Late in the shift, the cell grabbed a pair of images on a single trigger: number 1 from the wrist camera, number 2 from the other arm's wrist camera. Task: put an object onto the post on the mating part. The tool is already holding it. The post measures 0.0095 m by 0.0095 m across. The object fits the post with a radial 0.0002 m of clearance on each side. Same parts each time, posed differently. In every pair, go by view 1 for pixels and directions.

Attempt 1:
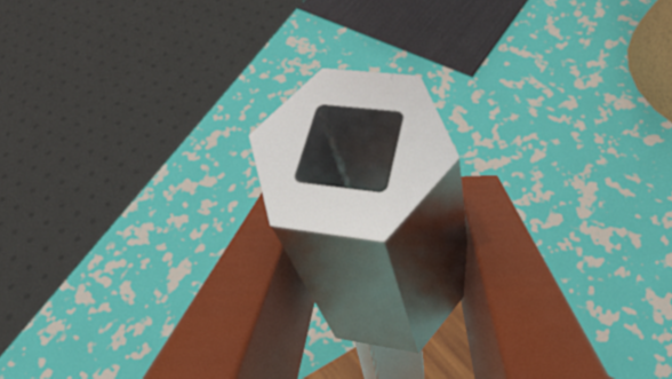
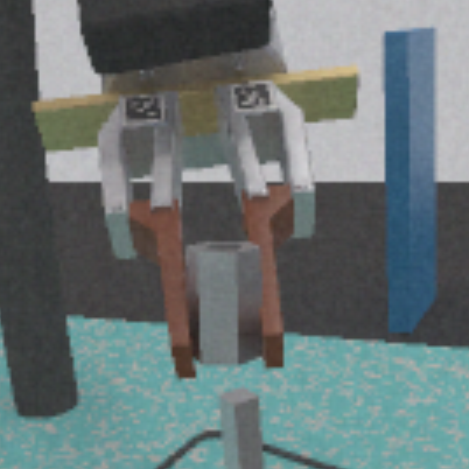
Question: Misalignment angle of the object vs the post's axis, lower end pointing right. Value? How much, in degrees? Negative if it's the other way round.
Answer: 4
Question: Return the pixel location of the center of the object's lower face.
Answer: [391, 275]
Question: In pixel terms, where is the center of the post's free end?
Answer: [378, 292]
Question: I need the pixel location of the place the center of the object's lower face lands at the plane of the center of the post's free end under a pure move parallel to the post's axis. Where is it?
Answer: [396, 312]
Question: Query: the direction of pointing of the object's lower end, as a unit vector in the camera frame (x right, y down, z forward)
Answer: [0.15, 0.63, 0.76]
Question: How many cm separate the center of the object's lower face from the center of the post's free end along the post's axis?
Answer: 1.21 cm

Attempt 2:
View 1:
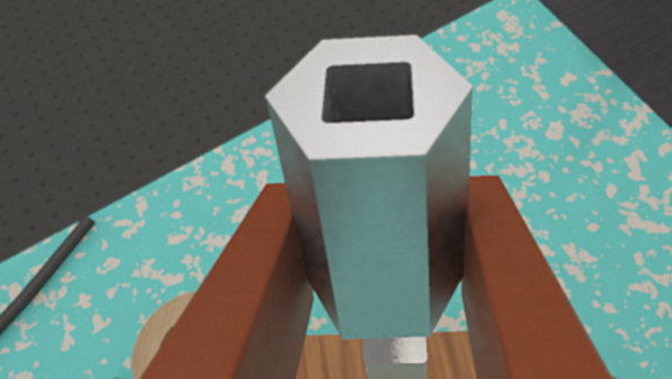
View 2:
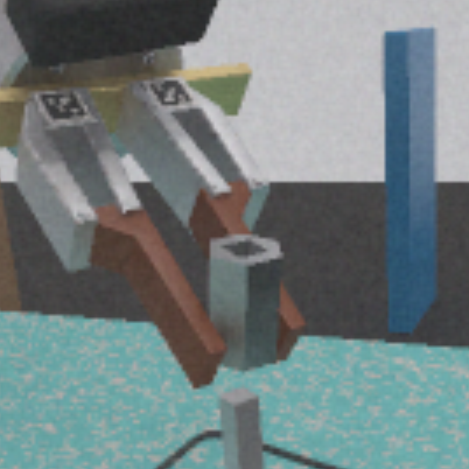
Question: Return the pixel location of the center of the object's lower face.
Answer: [385, 273]
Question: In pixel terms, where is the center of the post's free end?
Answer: [394, 331]
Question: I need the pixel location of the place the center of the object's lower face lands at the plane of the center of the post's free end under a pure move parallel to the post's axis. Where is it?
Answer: [389, 313]
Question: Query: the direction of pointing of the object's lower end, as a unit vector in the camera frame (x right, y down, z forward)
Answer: [0.07, 0.78, 0.63]
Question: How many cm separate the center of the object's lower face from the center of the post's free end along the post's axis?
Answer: 1.47 cm
